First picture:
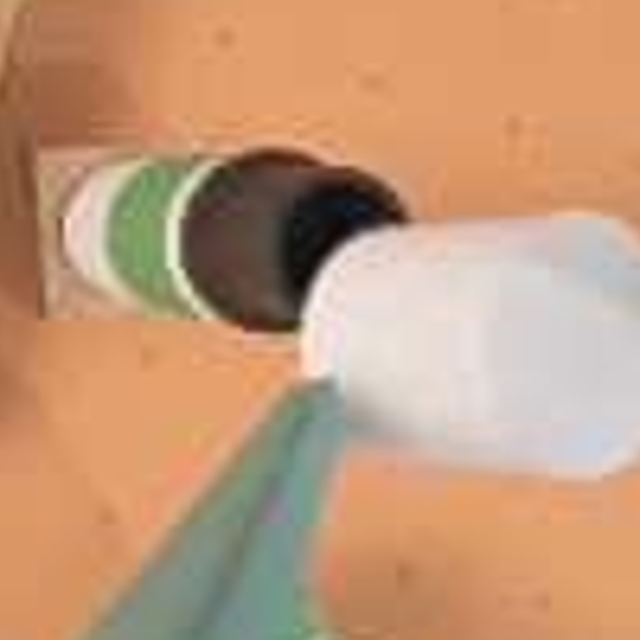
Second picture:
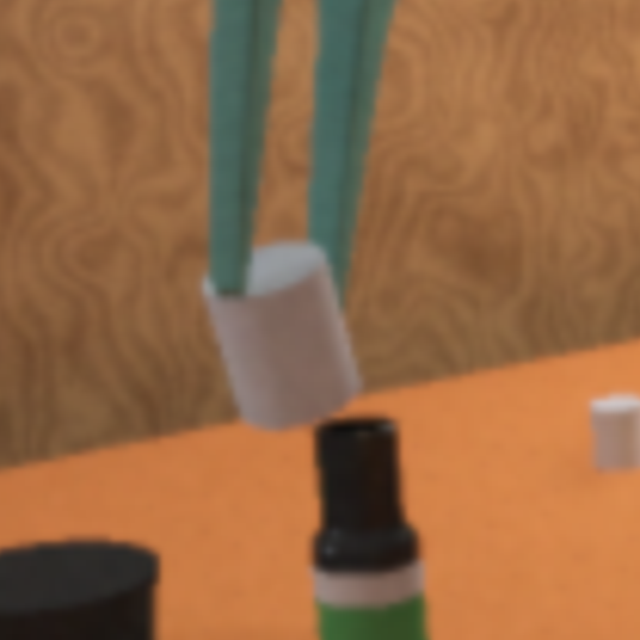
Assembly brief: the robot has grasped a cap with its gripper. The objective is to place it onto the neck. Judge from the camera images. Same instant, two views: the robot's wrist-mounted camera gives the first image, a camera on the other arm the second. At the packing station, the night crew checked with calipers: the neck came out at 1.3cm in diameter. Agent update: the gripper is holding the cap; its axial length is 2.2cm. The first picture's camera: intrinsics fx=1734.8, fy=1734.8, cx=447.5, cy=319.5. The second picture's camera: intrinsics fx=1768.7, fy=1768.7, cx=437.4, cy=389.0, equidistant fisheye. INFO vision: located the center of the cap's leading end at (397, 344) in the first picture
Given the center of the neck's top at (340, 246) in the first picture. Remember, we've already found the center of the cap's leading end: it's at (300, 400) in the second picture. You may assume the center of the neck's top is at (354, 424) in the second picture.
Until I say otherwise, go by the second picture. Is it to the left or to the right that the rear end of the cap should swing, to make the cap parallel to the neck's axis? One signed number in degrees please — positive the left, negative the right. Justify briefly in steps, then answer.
Leading end at (300, 400)
20 mm back along its center line: (267, 282)
If it were straight, that would be at (288, 269)
The difference has a component of 22.2 px to the left
At about 6.73 px/mm, that's 22.2 / 6.73 = 3.3 mm
Its rear end leans asin(3.3 / 20) = 9° that way, so its leading end points to the right
Answer: -9

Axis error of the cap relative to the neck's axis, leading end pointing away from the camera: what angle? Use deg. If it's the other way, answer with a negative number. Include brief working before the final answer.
If it were straight, the cap would be seen about 79° from end-on
It's seen about 65° from end-on
Its rear end leans 79 - 65 = 14° nearer to the camera, so its leading end points further from the camera
Answer: 14

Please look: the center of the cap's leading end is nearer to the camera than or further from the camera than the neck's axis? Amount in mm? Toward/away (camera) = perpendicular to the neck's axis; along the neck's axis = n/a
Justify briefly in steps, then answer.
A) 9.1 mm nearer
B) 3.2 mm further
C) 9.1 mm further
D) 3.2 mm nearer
The second picture: leading end at (300, 400), neck at (354, 424)
The first picture: leading end at (397, 344), neck at (340, 246)
Let g be the gap along the axis, d the offset away from the second picture's camera, and s the offset to the right in the second picture
s ≈ -7.8 mm
In the second picture it looks 4.4 mm out along the axis: 0.98 g + 0.22 d = 4.4
In the first picture it looks 7.4 mm across the axis (down is positive): 0.78 d - 0.63 s = 7.4
Solving: g = 3.8 mm, d = 3.2 mm
Answer: B
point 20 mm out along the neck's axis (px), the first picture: (430, 253)
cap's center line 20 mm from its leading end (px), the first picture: (566, 344)
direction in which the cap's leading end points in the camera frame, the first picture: [-0.62, 0.01, 0.78]
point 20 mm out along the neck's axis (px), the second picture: (343, 293)
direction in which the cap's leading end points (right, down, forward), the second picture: [0.22, 0.87, 0.44]
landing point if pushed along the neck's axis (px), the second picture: (303, 424)
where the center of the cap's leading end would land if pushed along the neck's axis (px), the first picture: (380, 340)
